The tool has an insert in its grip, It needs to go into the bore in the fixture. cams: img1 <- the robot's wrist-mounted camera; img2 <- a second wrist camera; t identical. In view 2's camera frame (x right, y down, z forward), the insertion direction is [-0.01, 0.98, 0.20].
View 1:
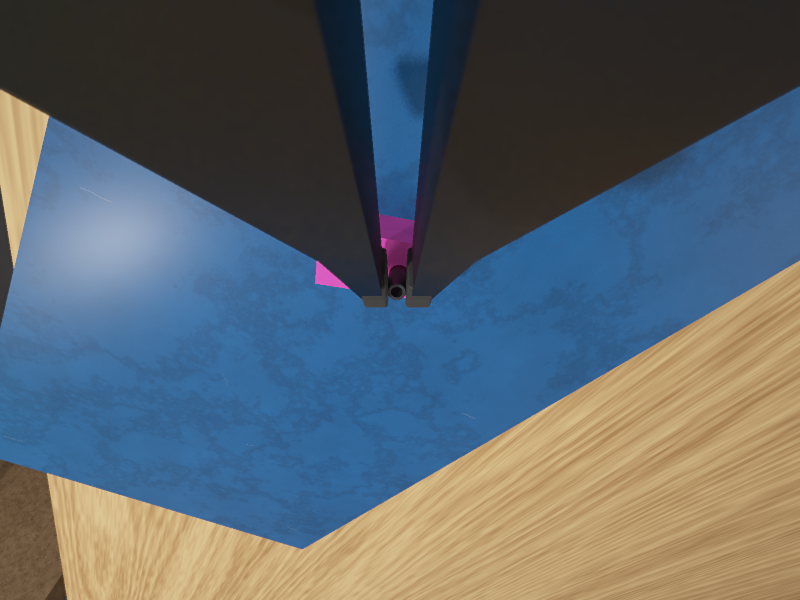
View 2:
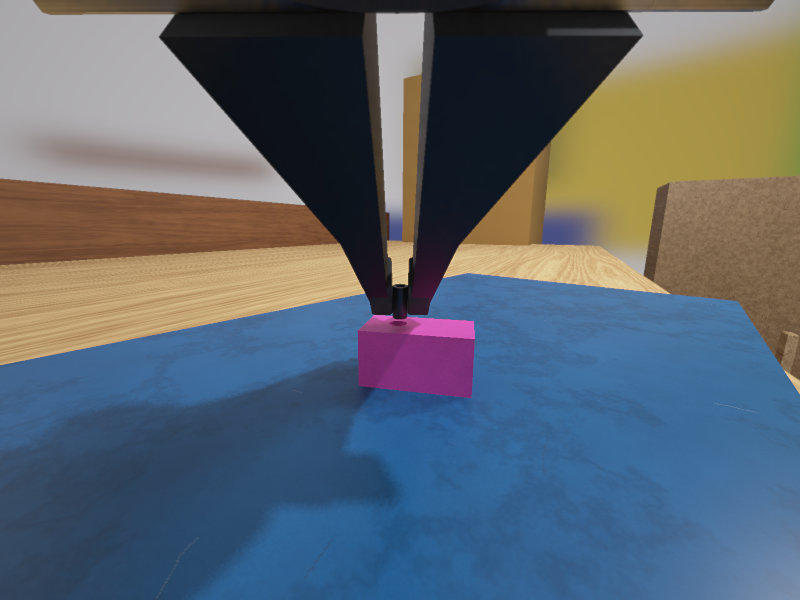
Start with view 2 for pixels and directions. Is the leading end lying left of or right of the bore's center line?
Right
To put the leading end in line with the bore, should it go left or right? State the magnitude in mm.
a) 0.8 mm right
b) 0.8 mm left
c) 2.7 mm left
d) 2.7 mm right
b
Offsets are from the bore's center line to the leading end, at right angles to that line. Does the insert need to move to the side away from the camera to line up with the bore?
Yes
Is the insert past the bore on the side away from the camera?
No
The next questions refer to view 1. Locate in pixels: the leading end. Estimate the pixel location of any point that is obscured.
(397, 275)
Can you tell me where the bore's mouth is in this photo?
(399, 273)
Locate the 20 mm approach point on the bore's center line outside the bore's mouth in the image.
(399, 300)
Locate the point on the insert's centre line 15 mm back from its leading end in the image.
(396, 292)
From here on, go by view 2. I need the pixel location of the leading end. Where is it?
(399, 316)
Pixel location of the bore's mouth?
(398, 323)
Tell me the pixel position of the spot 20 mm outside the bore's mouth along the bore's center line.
(398, 281)
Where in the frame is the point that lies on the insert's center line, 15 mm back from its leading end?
(400, 285)
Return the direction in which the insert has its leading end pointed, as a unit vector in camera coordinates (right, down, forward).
[-0.02, 0.95, 0.31]
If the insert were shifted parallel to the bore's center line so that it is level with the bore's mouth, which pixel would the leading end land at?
(399, 323)
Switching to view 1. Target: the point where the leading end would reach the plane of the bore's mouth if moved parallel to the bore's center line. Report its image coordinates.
(397, 271)
